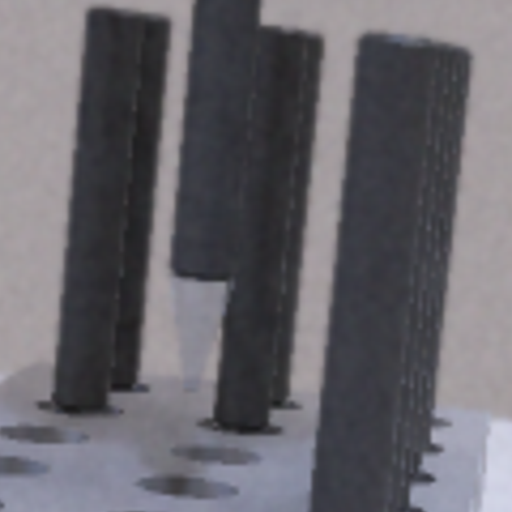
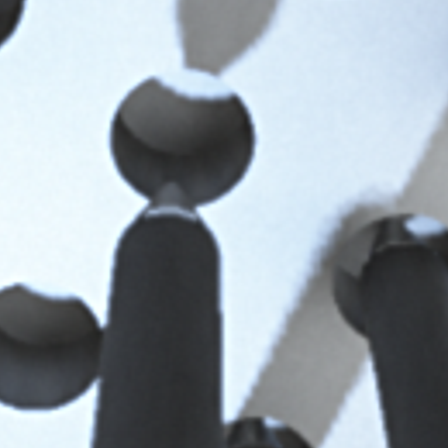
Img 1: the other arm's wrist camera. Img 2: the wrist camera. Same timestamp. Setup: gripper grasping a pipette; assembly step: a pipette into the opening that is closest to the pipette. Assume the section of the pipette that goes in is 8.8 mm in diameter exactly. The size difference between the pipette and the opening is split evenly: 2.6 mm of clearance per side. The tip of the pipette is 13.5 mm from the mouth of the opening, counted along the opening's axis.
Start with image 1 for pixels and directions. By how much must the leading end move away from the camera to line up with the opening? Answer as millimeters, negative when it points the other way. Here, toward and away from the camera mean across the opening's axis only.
0.4
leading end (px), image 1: (191, 389)
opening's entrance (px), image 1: (187, 487)
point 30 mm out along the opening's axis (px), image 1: (208, 269)
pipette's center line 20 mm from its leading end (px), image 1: (204, 243)
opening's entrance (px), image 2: (182, 140)
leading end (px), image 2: (171, 191)
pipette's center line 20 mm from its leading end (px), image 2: (166, 281)
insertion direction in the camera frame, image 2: [0.00, -0.27, 0.96]
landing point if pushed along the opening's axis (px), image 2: (173, 140)
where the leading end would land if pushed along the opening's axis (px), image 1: (181, 487)
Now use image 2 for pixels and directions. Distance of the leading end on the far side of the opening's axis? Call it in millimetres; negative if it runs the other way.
0.1
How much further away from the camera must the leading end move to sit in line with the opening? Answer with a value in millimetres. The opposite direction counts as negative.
-0.1
